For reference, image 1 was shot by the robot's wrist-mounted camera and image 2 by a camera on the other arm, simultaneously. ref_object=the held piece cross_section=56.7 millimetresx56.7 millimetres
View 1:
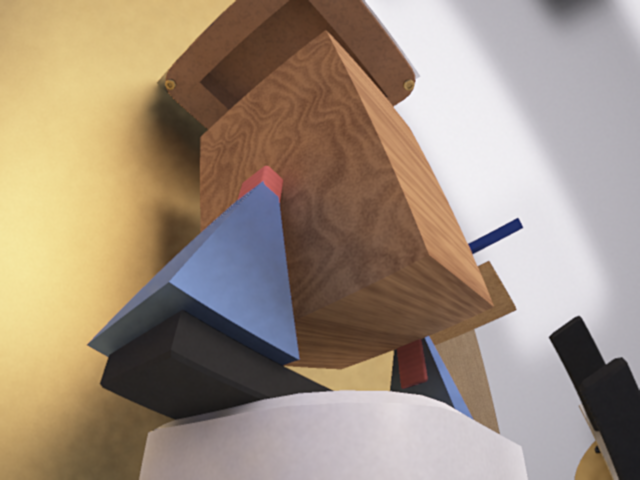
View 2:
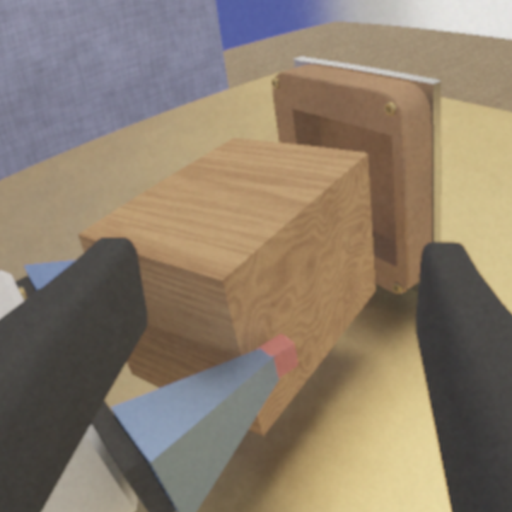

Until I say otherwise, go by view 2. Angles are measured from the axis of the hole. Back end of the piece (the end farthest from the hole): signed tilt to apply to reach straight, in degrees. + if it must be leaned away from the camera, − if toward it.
16°

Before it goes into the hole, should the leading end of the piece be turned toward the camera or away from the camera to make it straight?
toward

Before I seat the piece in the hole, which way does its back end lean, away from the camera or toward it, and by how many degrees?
Toward the camera, by 16 degrees.

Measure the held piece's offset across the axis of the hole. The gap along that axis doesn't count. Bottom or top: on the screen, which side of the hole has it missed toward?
bottom

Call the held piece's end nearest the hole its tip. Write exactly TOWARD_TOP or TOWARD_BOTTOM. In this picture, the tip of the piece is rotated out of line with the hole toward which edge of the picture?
TOWARD_TOP

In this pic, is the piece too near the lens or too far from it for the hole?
Too near
